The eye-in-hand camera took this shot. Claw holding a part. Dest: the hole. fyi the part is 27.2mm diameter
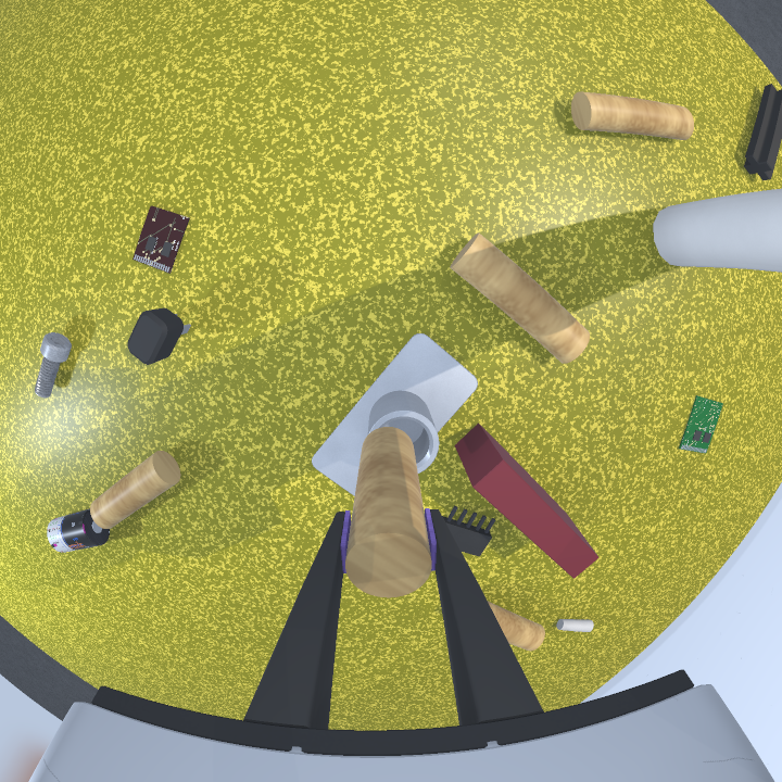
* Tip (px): (387, 451)
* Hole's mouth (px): (403, 445)
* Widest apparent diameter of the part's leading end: 52 px
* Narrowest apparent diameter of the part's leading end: 47 px
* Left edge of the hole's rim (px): (376, 447)
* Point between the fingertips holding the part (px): (387, 522)
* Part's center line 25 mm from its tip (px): (388, 472)
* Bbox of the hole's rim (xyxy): [376, 419, 429, 469]
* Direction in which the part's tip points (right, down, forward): [0.00, -0.26, 0.96]
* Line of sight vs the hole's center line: 23 degrees
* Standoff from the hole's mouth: 11.8 mm
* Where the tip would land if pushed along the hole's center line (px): (387, 442)
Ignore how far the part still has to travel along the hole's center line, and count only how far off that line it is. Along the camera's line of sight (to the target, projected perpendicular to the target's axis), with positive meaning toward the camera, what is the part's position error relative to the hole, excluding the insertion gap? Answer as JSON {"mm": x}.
{"mm": 2.3}
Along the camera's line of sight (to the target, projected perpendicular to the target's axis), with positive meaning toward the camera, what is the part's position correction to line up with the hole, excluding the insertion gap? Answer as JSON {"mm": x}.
{"mm": -2.3}
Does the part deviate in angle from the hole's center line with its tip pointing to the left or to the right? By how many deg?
1 degree right
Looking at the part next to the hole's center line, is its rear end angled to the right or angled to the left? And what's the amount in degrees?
1 degree left
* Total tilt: 1 degree
